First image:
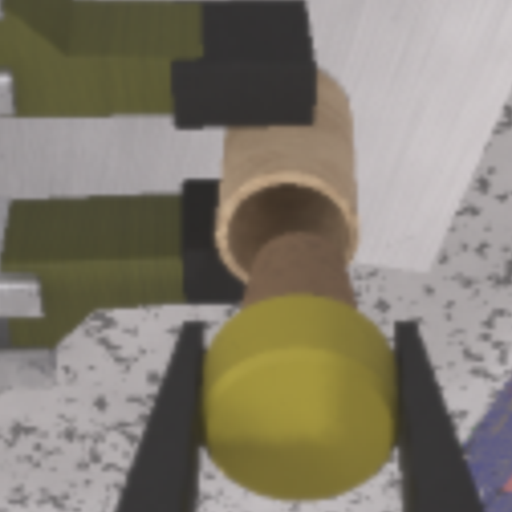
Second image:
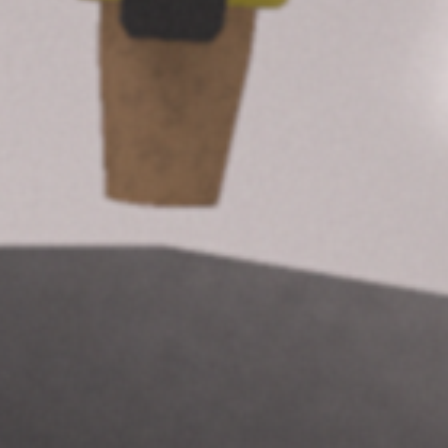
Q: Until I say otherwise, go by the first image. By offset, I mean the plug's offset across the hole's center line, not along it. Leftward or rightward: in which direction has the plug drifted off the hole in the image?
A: Rightward

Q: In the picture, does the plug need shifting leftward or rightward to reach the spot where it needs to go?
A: It needs shifting leftward.

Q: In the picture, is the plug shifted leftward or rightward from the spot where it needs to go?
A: It's shifted rightward.
